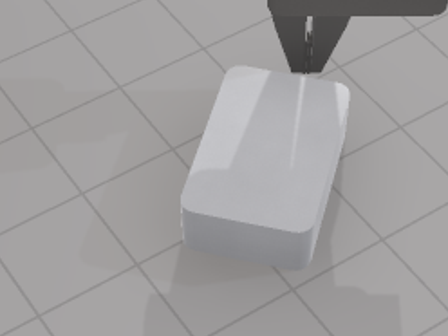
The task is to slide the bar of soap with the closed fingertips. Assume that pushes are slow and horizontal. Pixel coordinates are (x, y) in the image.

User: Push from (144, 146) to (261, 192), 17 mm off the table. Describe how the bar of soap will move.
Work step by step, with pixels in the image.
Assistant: In the image, it goes mostly right.
The center of mass is at (267, 164). Projected to the push's height, it's at (267, 157).
The push's line passes below the center of mass.
Pushing right, below the center of mass, turns it counterclockwise.
Answer: It slides, and turns counterclockwise by about 35° (seen from above).
